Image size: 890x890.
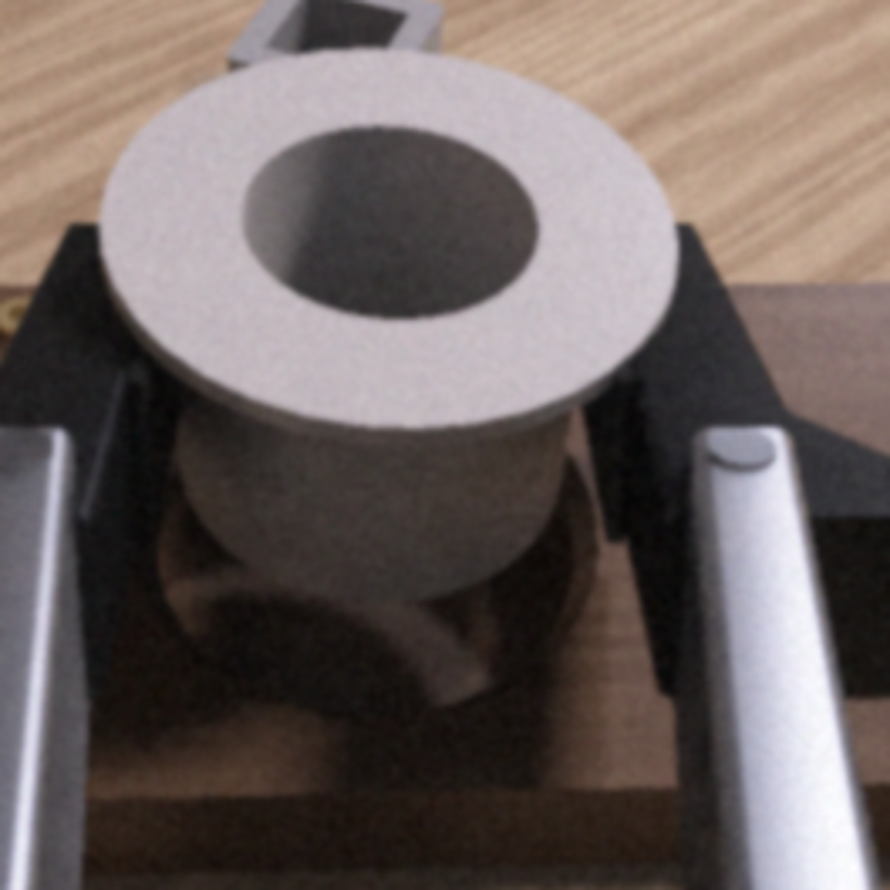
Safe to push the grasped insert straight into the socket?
No. Move the grasped insert 5.4 mm toward the camera. Then push it straight in.
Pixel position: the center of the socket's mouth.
(367, 522)
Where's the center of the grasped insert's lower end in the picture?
(371, 450)
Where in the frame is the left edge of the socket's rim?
(158, 510)
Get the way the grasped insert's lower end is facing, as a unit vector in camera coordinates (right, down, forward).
[-0.06, 0.75, 0.66]
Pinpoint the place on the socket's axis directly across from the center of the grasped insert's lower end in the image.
(368, 497)
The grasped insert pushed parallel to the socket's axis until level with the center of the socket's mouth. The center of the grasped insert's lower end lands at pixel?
(369, 476)
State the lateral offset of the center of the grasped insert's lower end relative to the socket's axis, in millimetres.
5.4 mm
